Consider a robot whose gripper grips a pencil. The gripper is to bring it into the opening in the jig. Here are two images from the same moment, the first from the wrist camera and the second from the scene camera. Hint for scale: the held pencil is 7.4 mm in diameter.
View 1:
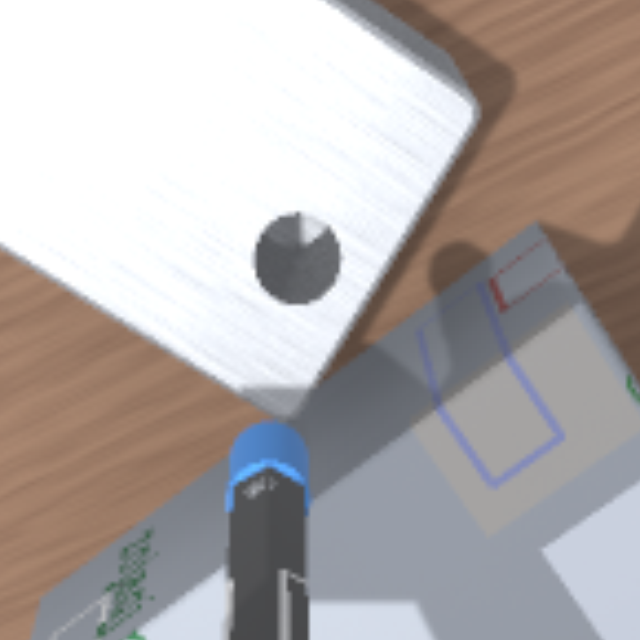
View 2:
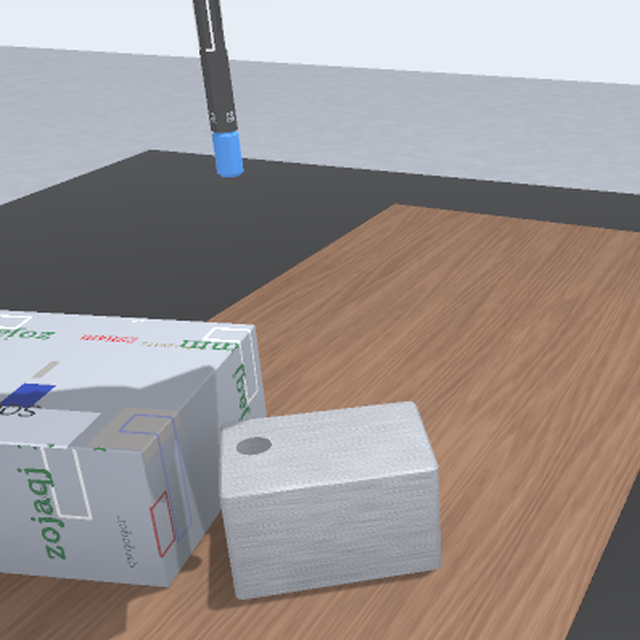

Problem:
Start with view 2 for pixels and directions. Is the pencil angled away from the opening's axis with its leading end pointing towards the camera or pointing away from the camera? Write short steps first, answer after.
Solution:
If it were straight, the pencil would be seen about 75° from end-on
It's seen about 78° from end-on
Its back end leans 78 - 75 = 3° away from the camera, so its leading end points towards the camera
Answer: Towards

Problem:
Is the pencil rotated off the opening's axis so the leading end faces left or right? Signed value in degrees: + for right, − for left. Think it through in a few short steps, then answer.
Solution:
Leading end at (230, 175)
30 mm back along its center line: (215, 66)
If it were straight, that would be at (216, 66)
The difference has a component of 1.2 px left
At about 3.78 px/mm, that's 1.2 / 3.78 = 0.3 mm
Its back end leans asin(0.3 / 30) = 1° that way, so its leading end points right
Answer: 1
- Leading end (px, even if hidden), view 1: (269, 457)
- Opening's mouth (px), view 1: (297, 259)
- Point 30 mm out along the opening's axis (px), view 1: (301, 314)
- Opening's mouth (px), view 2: (253, 445)
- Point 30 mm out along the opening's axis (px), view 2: (242, 364)
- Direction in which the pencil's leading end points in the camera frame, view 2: [0.01, 0.90, 0.44]
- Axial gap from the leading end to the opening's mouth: 90.0 mm
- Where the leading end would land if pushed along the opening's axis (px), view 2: (266, 442)
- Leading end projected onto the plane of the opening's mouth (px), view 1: (267, 250)

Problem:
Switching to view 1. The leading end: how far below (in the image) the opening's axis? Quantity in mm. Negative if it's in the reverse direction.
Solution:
-1.2

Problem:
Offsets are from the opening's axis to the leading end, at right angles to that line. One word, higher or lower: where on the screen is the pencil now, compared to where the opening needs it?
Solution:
higher
